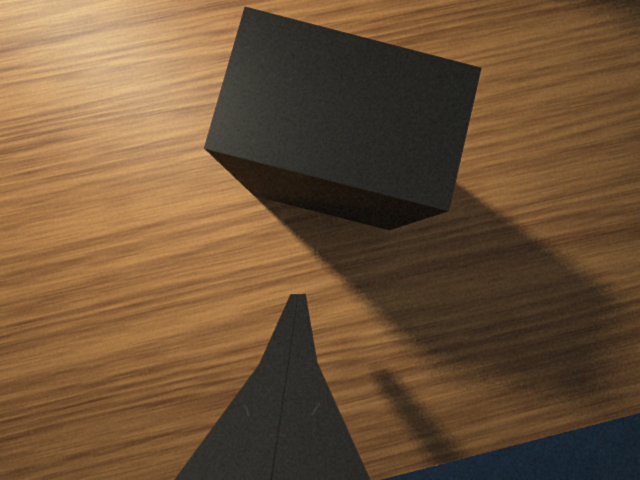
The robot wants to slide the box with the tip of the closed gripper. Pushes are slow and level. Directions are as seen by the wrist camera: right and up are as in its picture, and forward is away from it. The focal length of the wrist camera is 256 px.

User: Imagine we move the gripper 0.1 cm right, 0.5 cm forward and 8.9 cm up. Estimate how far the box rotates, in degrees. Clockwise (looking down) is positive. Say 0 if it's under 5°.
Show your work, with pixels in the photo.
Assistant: The push goes from [298, 299] to [300, 147].
In the photo, it goes mostly up.
The center of mass is at [336, 149].
The push's line passes left of the center of mass.
Pushing up, left of the center of mass, turns it clockwise.
Answer: 25
